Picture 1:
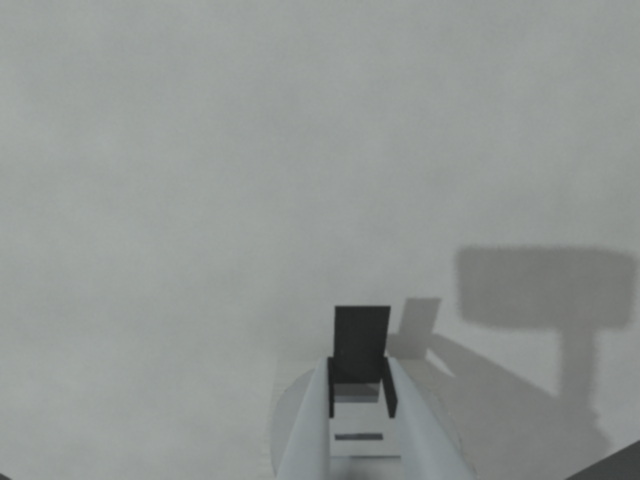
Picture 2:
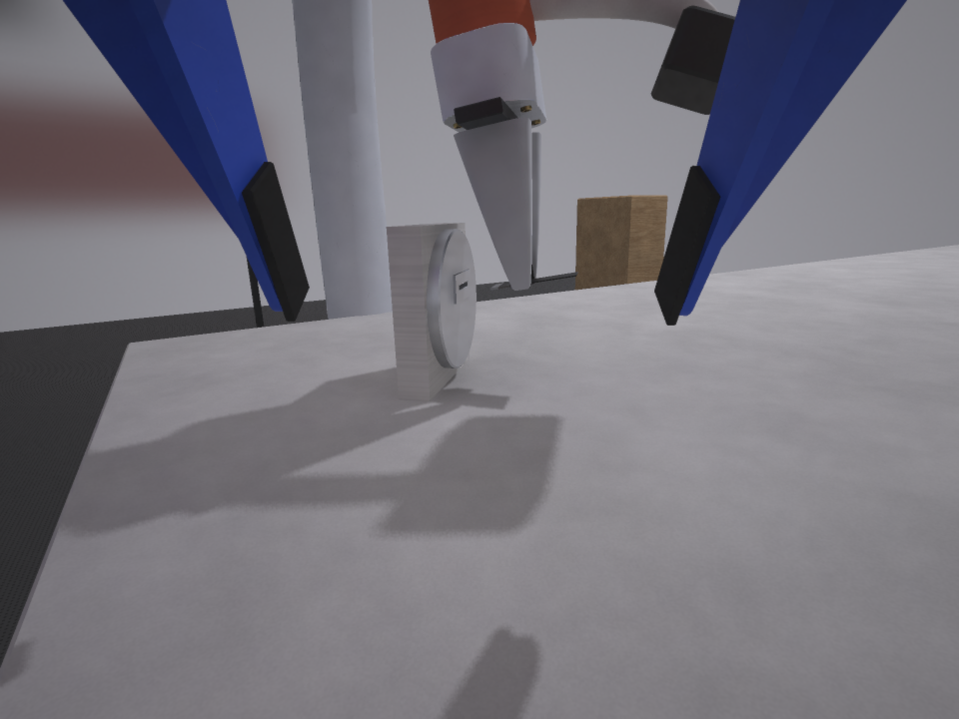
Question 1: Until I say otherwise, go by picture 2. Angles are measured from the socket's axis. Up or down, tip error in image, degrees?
Down 9°
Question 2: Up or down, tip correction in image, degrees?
Up 9°
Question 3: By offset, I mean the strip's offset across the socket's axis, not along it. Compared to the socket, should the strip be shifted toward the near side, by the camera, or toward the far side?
Toward the near side, 2 mm.
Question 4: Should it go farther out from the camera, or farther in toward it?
Farther in toward the camera, 2 mm.
